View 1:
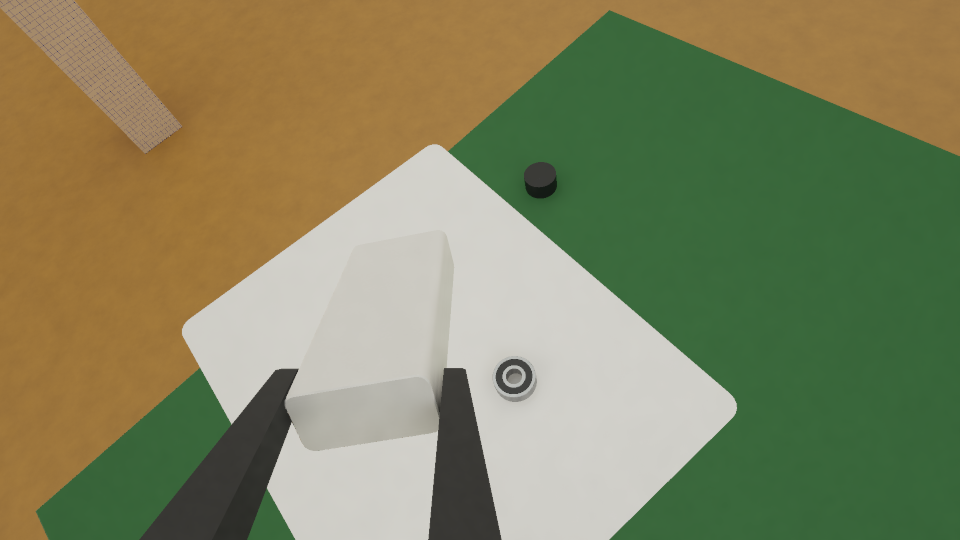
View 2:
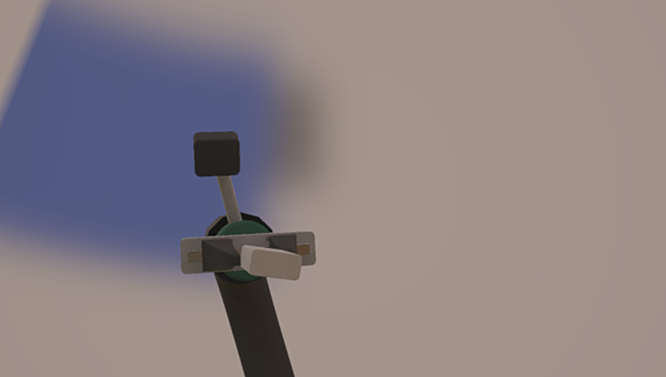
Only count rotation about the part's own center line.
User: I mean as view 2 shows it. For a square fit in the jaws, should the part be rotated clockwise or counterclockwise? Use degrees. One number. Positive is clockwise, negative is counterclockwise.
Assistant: -11.3
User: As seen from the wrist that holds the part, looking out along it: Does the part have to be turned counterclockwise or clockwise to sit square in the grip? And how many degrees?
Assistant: clockwise, 11.3 deg
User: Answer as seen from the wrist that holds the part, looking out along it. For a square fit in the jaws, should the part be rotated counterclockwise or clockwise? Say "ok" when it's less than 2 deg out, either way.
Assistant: clockwise
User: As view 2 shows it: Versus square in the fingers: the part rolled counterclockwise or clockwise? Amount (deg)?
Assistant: clockwise, 11.3 deg
